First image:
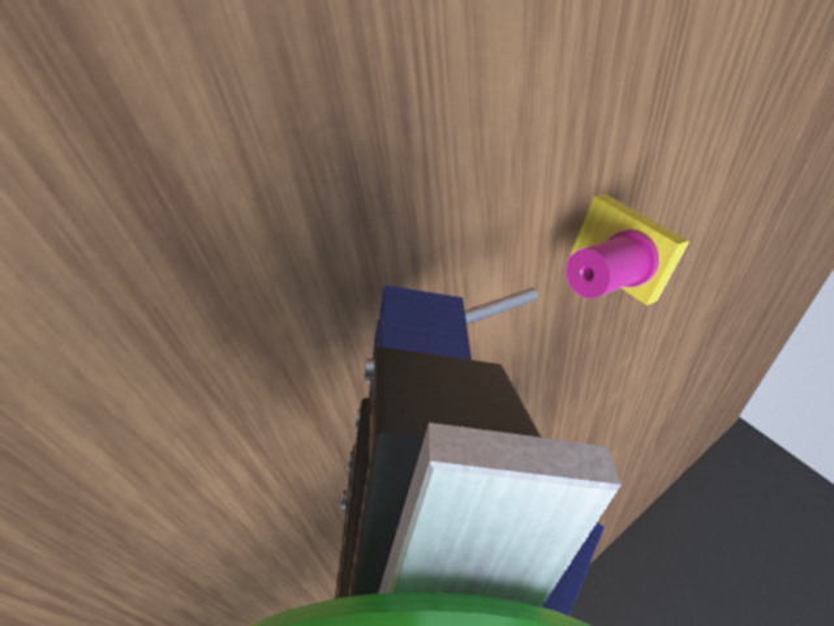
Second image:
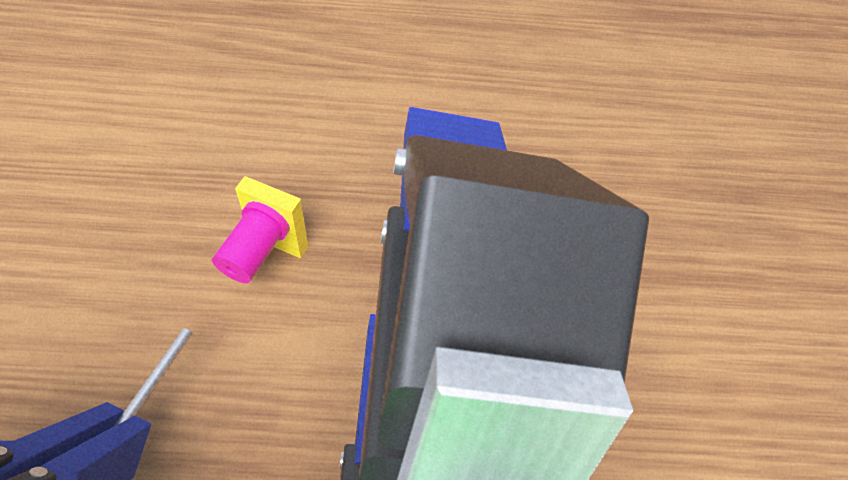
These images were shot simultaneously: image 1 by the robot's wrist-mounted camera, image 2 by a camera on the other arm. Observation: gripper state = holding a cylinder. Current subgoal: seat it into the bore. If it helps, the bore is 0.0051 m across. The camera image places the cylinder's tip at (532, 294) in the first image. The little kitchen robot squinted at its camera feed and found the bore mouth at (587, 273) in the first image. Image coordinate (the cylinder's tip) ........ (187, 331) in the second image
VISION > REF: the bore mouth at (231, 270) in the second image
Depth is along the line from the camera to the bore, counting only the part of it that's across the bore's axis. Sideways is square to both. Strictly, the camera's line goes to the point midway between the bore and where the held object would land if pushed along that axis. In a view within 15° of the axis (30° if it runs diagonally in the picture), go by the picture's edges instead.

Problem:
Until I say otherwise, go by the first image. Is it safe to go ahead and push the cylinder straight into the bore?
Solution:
Yes. It's lined up and straight, so guide it straight in.
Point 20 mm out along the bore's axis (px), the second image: (204, 308)
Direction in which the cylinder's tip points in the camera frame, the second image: [0.39, -0.77, 0.51]
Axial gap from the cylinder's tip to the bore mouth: 32 mm
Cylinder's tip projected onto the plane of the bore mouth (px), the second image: (230, 270)
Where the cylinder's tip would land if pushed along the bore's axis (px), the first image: (587, 274)
